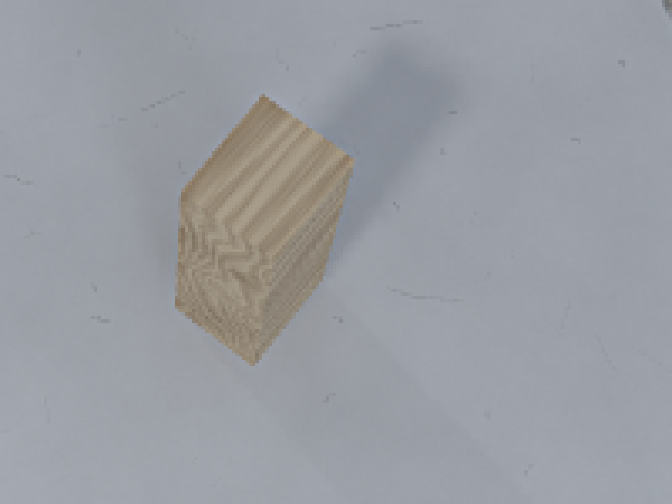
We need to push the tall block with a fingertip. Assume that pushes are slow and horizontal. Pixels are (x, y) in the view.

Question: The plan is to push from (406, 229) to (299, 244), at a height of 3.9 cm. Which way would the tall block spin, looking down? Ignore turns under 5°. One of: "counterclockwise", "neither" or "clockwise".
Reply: neither
